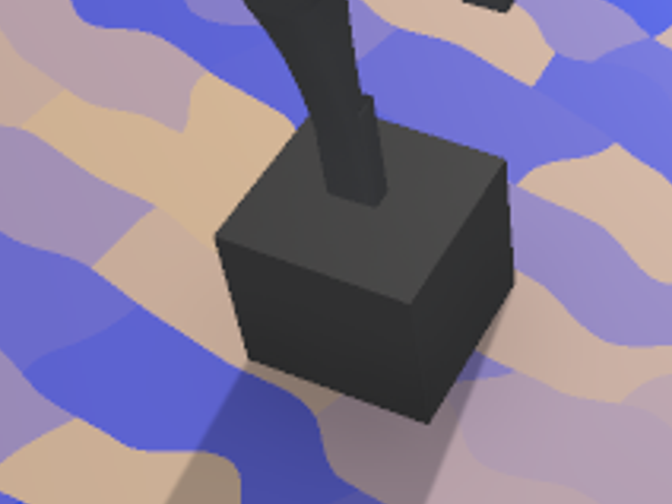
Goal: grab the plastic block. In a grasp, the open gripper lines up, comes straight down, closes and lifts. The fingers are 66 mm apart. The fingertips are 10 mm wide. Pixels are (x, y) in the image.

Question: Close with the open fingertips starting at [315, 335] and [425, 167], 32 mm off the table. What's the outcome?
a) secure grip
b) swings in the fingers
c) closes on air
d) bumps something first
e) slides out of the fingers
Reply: a
